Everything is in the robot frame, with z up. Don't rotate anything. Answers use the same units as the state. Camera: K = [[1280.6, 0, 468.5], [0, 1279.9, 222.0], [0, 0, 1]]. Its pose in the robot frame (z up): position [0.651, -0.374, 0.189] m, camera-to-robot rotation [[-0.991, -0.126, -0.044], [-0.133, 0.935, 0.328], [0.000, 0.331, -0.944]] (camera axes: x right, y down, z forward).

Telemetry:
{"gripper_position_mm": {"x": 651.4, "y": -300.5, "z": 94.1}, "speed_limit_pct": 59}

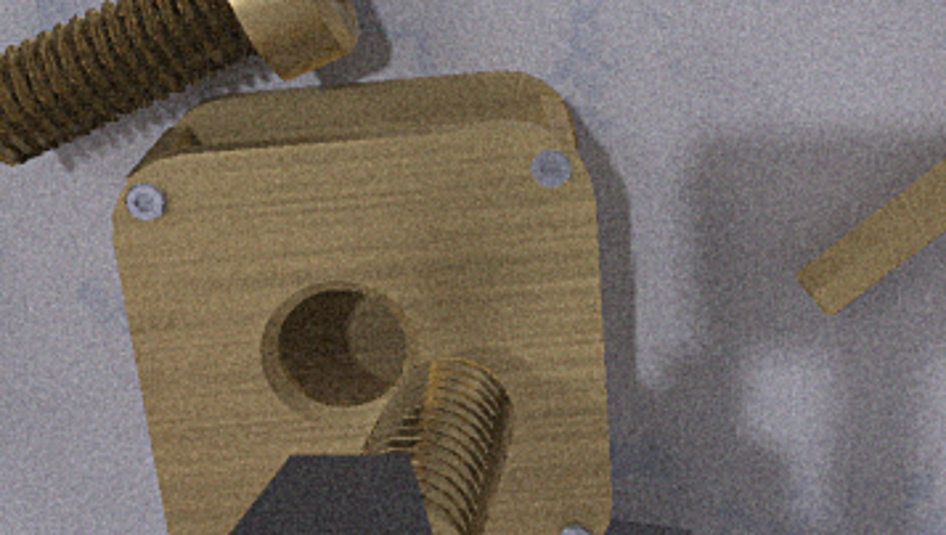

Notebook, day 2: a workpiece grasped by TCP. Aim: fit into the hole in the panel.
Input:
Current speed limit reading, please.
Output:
59%
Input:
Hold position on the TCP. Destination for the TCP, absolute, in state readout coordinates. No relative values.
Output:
{"x": 651.4, "y": -300.5, "z": 94.1}
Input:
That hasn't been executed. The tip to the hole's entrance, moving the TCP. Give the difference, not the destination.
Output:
{"x": 15.2, "y": 1.9, "z": -16.2}
